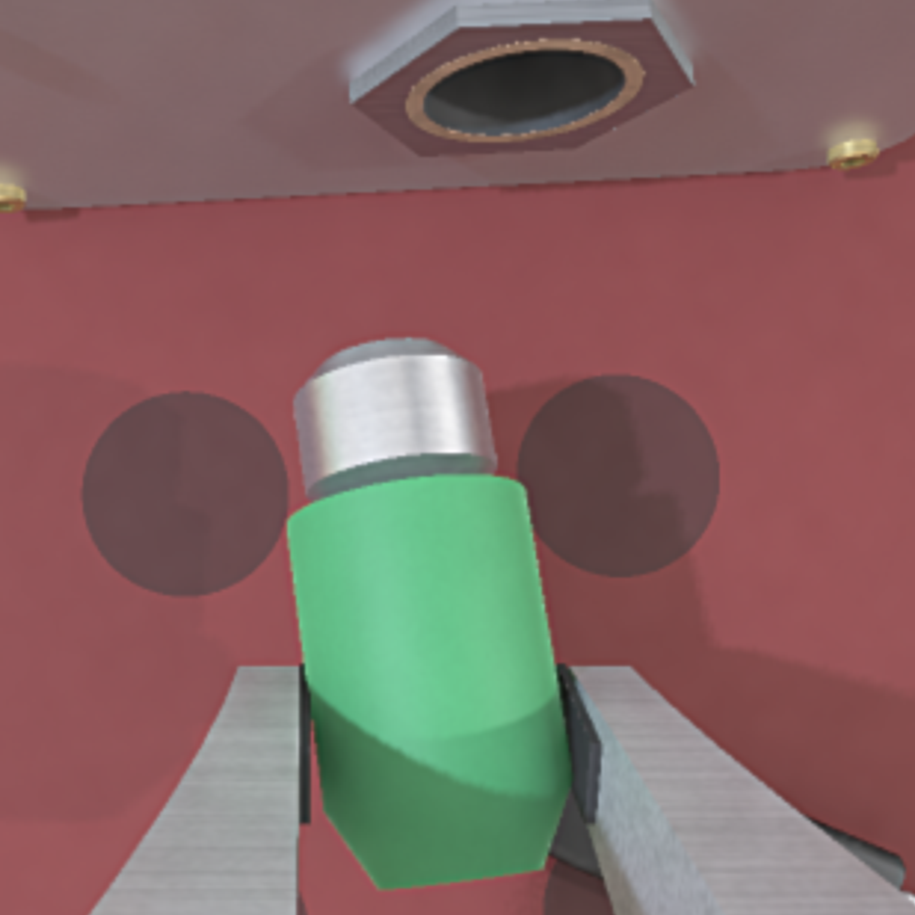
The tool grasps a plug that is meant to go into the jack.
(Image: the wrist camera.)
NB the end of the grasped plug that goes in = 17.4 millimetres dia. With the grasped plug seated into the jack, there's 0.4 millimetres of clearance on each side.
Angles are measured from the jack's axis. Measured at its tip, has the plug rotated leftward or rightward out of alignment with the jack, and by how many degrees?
Leftward, 5°
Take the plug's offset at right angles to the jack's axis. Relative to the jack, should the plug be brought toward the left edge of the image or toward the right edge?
It should be brought toward the right edge.
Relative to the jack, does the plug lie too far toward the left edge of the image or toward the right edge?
It lies too far toward the left edge.
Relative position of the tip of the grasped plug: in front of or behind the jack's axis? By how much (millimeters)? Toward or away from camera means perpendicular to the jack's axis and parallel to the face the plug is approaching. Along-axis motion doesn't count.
2.3 mm behind
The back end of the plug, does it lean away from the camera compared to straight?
No
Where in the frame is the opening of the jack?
(523, 95)
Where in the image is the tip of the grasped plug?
(383, 364)
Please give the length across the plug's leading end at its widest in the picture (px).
132
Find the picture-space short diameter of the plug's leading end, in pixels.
45
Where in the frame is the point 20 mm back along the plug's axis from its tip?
(414, 575)
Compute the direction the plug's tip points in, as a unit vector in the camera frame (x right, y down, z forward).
[-0.13, -0.97, 0.21]
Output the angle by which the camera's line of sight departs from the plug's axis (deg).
70
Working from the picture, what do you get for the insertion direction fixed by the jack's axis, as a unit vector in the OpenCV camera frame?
[-0.06, -1.00, 0.08]
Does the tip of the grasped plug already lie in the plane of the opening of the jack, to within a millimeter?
no
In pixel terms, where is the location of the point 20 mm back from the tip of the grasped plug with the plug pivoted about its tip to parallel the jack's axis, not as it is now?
(398, 581)
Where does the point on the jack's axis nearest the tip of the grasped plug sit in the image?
(542, 343)
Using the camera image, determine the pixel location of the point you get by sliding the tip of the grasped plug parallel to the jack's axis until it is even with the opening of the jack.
(366, 123)
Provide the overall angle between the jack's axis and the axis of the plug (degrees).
8
